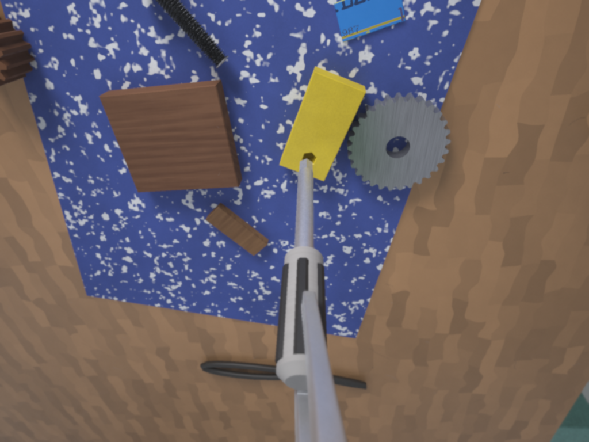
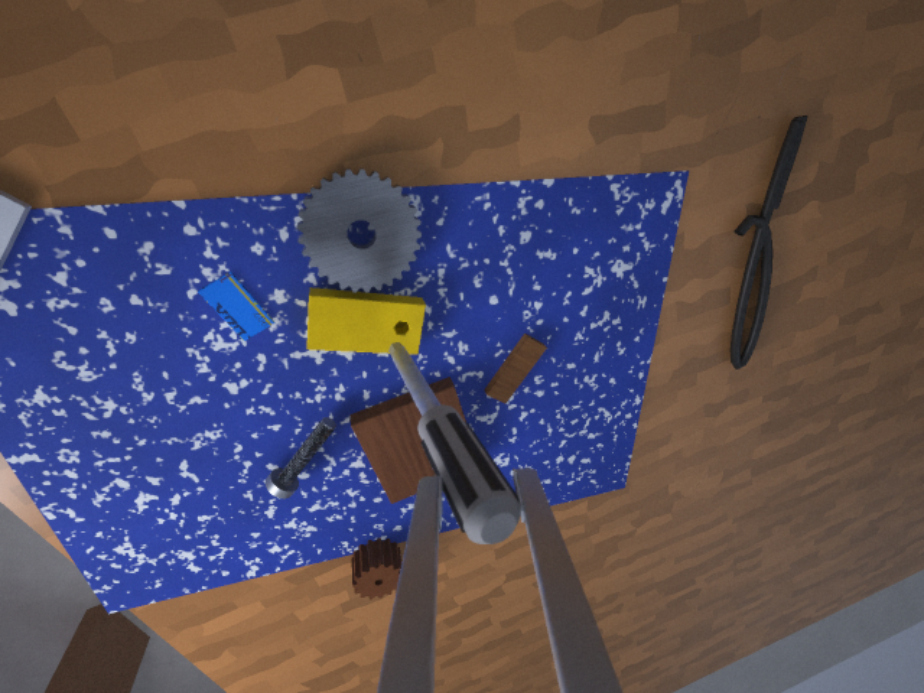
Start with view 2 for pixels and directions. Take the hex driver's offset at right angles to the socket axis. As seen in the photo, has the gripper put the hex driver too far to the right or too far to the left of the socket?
It has put it too far to the left.
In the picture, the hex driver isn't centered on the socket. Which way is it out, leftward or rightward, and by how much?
Leftward, 6.2 mm
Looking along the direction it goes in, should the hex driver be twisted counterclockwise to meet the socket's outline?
No.
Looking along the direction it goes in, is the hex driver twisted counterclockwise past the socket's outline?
Yes.
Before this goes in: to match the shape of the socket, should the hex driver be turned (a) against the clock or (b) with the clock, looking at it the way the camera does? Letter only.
b
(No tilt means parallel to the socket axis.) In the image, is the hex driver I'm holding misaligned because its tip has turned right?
No
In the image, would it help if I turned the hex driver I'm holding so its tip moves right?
Yes
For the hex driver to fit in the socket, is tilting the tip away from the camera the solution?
No
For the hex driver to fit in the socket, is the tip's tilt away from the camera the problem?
Yes
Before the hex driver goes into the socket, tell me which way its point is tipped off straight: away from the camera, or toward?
Away
